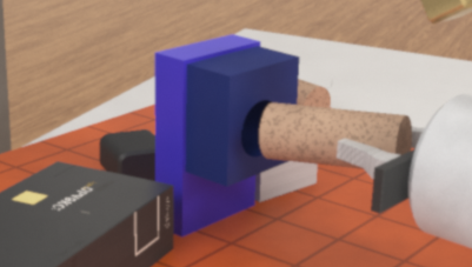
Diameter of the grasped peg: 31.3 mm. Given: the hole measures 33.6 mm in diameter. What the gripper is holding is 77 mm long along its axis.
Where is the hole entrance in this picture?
(260, 128)
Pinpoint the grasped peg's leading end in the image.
(270, 130)
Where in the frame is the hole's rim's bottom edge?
(251, 156)
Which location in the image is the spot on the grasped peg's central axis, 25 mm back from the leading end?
(312, 134)
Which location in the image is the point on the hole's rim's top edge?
(269, 100)
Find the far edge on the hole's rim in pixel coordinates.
(276, 133)
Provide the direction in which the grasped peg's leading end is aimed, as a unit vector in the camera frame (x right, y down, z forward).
[-0.95, -0.11, 0.31]
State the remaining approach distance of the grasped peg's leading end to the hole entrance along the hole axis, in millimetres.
13 mm
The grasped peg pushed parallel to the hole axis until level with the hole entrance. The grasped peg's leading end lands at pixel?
(253, 125)
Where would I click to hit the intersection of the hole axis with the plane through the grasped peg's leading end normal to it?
(277, 134)
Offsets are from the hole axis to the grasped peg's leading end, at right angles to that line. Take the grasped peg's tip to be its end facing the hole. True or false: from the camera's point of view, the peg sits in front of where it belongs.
True
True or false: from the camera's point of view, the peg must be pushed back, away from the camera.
True
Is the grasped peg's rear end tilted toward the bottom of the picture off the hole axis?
no
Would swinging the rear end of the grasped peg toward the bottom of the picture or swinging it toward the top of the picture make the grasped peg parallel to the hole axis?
down
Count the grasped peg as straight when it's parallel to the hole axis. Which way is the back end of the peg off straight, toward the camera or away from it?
Away from the camera, by 13°.
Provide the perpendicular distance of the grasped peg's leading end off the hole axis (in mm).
7
